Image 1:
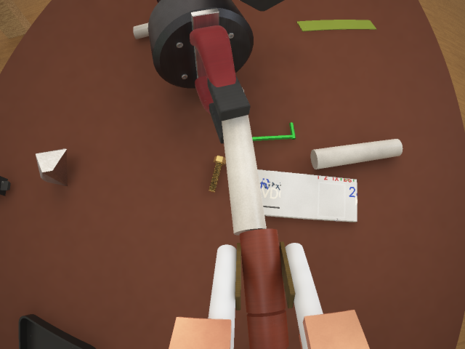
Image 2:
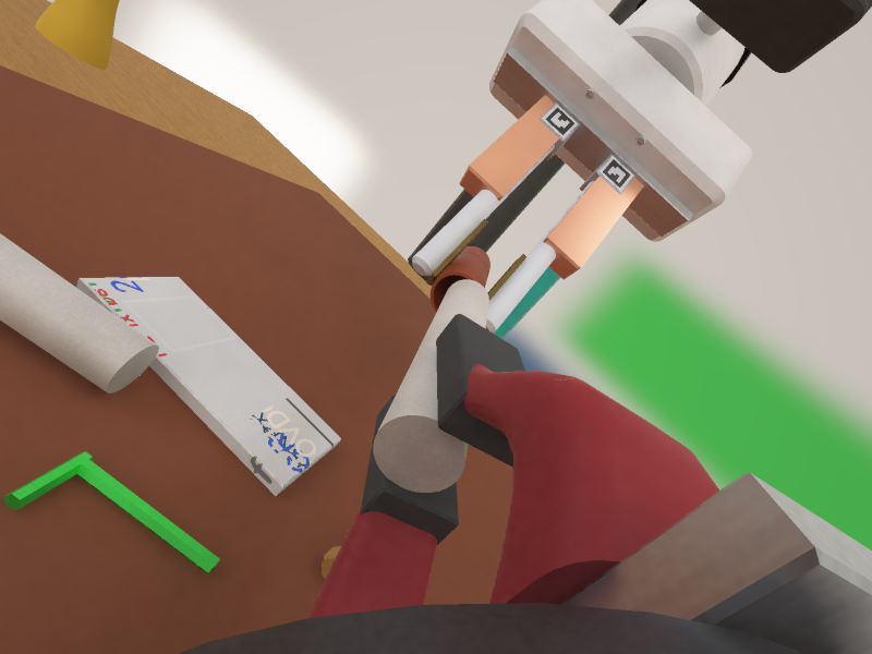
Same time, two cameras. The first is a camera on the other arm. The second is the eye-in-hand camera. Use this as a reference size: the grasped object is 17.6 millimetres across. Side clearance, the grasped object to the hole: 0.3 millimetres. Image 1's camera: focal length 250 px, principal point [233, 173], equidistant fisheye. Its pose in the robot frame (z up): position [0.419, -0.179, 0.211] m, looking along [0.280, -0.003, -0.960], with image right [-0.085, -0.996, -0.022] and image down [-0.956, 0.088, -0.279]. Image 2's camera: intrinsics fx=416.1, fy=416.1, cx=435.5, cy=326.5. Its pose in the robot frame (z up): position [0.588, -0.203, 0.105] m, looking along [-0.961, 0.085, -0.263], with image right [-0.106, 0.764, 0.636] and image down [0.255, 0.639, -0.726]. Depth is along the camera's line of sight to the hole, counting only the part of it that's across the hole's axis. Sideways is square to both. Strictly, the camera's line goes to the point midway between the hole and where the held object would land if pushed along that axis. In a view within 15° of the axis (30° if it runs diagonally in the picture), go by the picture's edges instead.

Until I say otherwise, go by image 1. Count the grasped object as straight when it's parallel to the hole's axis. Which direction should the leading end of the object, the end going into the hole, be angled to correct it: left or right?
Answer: left

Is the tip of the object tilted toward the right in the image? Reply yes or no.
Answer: yes

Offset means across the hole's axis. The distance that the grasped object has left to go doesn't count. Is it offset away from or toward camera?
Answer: Toward

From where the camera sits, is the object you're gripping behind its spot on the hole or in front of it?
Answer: In front

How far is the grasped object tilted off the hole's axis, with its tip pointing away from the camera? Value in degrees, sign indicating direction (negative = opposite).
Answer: 0
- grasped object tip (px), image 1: [250, 232]
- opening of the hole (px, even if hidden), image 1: [258, 232]
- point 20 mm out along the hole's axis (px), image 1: [254, 197]
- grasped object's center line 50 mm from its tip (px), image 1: [239, 149]
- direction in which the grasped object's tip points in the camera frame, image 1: [0.11, 0.91, -0.40]
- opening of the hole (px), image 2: [455, 297]
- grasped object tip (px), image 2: [466, 300]
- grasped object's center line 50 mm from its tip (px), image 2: [450, 353]
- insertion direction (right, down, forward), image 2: [0.18, -0.34, 0.92]
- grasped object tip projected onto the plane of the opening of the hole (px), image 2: [467, 300]
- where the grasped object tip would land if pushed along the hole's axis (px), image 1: [250, 232]

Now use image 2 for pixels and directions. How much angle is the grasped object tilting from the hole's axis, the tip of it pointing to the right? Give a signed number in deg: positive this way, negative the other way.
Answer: -1

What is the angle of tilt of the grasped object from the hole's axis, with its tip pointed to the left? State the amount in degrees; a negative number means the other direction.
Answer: +1

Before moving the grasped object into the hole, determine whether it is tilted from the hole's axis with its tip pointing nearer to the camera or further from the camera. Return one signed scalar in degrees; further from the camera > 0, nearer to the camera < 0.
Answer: -1
